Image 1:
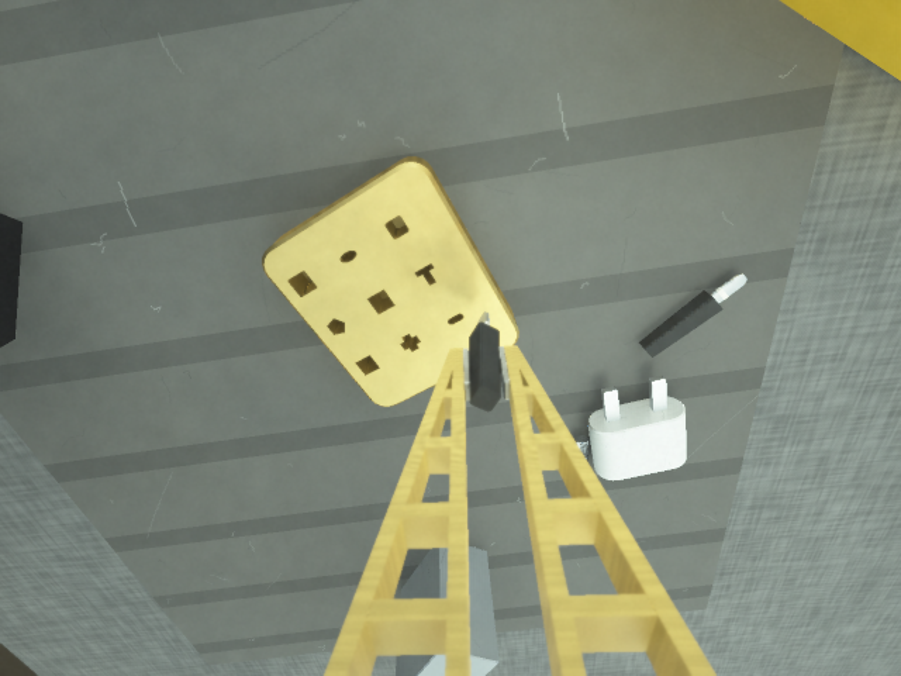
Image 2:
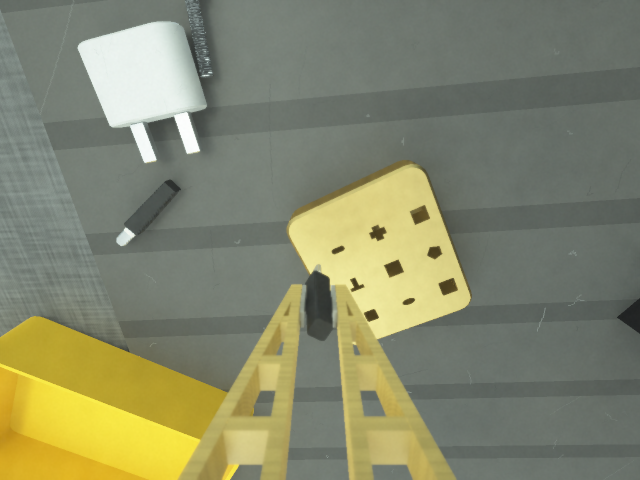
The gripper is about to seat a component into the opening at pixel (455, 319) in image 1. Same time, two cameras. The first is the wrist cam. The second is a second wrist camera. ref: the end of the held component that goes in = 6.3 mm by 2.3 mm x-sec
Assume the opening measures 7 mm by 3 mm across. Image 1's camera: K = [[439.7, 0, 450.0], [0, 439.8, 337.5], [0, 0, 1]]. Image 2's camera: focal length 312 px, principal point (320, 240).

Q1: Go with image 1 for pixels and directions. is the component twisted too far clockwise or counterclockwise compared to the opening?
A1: counterclockwise
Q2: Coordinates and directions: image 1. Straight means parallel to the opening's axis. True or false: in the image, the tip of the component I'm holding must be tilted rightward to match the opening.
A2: False
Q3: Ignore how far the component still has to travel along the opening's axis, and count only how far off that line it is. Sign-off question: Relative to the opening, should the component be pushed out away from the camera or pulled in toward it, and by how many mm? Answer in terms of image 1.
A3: Out away from the camera, 4.4 mm
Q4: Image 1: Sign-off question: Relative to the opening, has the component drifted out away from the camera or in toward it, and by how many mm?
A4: In toward the camera, 4.4 mm
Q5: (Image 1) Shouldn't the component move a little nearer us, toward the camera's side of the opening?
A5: No
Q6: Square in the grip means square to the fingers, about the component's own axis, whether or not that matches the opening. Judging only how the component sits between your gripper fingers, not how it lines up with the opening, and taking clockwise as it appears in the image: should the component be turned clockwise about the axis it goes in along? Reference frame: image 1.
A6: No
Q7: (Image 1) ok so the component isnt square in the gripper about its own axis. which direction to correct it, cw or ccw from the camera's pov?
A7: ccw
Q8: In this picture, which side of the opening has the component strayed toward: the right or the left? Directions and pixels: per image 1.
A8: It has strayed toward the right.
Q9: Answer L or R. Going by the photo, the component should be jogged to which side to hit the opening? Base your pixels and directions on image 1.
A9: L
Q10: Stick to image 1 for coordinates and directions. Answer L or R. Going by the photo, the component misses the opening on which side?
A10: R
